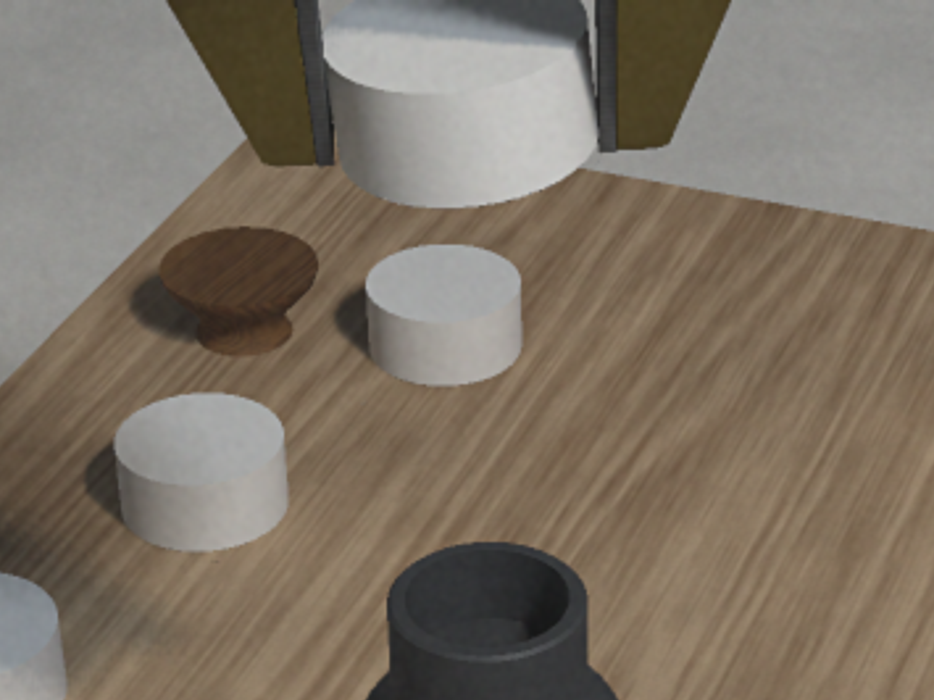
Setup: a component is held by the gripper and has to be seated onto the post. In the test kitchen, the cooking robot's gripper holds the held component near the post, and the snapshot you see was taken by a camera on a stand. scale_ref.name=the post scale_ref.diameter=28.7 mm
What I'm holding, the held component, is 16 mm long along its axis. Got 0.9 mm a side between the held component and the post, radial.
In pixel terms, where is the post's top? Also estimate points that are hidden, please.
(487, 597)

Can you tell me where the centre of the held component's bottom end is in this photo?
(469, 143)

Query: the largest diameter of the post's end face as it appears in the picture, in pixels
193

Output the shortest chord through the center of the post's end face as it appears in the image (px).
114

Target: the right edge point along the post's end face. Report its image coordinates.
(583, 594)

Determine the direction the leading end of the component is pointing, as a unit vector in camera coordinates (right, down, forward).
[0.07, 0.78, 0.62]

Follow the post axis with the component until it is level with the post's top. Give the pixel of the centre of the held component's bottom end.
(481, 565)

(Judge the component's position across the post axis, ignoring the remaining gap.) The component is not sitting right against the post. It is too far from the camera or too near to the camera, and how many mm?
Too far from the camera, by 7.8 mm.

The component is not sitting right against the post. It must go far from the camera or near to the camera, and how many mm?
Near to the camera, by 7.8 mm.

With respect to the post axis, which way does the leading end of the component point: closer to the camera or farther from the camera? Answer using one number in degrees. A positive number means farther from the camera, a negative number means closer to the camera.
+1
